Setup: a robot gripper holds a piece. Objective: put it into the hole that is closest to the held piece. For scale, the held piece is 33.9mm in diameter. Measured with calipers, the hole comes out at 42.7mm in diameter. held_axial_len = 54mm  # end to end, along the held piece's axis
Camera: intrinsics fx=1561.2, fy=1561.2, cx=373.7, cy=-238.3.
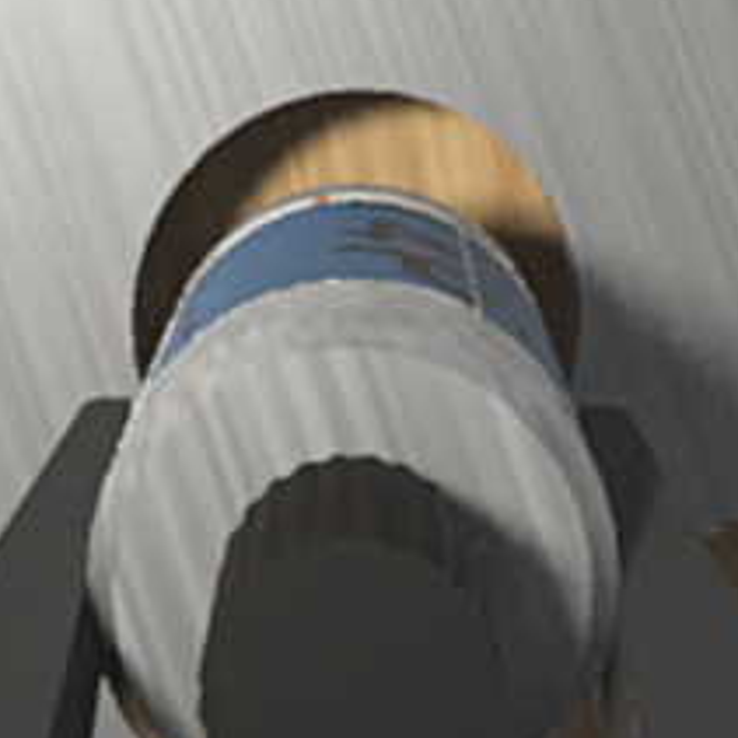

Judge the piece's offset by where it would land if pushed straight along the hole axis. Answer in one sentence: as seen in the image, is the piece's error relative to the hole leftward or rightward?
Its error is leftward.
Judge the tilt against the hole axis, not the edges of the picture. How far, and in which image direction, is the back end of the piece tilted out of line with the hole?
3° to the left
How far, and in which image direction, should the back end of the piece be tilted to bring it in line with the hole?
3° to the right
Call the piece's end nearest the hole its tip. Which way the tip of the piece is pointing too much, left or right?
It points too much to the right.
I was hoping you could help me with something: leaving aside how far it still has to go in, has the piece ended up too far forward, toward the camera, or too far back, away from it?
back
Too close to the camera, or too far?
Too far.
